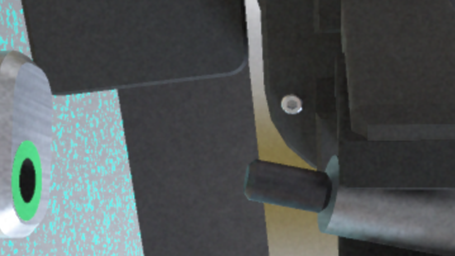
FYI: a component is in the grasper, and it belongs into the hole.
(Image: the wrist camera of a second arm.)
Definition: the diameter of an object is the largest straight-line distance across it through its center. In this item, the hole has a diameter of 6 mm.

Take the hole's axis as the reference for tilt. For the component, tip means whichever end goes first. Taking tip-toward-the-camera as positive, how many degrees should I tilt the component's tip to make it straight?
-12 degrees
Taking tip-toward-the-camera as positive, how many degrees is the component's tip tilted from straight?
12 degrees
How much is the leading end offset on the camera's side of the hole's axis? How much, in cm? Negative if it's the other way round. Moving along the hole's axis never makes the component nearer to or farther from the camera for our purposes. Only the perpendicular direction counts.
-0.64
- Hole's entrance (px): (27, 180)
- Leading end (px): (246, 178)
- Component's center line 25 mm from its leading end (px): (432, 213)
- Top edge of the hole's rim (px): (27, 157)
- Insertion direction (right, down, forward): [-0.98, 0.02, 0.19]
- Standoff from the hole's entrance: 2.81 cm
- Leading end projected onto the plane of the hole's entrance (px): (44, 179)
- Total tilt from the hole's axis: 16°
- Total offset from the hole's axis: 0.64 cm
